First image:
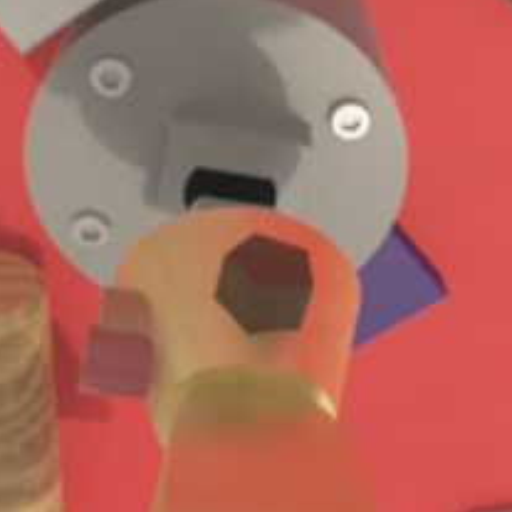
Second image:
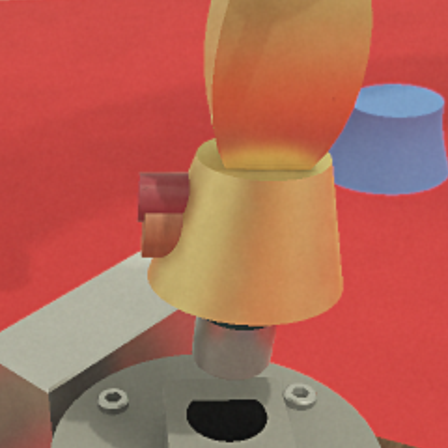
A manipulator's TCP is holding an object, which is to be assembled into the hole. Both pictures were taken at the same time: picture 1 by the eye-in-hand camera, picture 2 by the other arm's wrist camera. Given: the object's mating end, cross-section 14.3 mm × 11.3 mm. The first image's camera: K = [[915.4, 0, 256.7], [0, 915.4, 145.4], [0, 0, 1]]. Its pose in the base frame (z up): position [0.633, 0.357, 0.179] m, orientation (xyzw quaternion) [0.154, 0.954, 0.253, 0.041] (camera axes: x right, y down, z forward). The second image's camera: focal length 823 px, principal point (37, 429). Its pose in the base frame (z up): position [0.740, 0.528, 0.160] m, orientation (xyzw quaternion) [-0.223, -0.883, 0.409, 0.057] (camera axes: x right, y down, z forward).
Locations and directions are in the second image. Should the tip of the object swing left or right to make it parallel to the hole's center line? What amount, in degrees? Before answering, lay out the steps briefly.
Tip at (230, 357)
50 mm back along its center line: (276, 79)
If it were straight, that would be at (255, 80)
The difference has a component of 20.9 px right
At about 7.11 px/mm, that's 20.9 / 7.11 = 2.9 mm
Its back end leans asin(2.9 / 50) = 3° that way, so its tip points left
Answer: right, 3°
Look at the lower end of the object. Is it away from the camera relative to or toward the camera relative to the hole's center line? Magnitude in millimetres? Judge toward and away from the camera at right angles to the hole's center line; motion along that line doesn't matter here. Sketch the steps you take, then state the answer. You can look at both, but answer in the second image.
The second image: tip at (230, 357), hole at (226, 415)
The first image: tip at (232, 223), hole at (230, 196)
Let g be the gap along the axis, d the offset away from the second image's camera, and s the offset to the right in the second image
s ≈ -0.3 mm
In the second image it looks 10.7 mm out along the axis: 0.76 g + 0.65 d = 10.7
In the first image it looks 4.1 mm out along the axis: 0.54 g - 0.8 d + 0.26 s = 4.1
Solving: g = 11.8 mm, d = 2.7 mm
Answer: away, 2.7 mm
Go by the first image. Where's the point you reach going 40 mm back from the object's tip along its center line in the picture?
(245, 432)
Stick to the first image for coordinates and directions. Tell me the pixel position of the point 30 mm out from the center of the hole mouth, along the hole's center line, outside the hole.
(224, 319)
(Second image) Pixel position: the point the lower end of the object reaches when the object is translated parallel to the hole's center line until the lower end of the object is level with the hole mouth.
(225, 405)
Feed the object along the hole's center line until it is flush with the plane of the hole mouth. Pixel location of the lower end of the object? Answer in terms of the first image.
(234, 182)
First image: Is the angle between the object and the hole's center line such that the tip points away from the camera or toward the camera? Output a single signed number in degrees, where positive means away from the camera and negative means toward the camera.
0
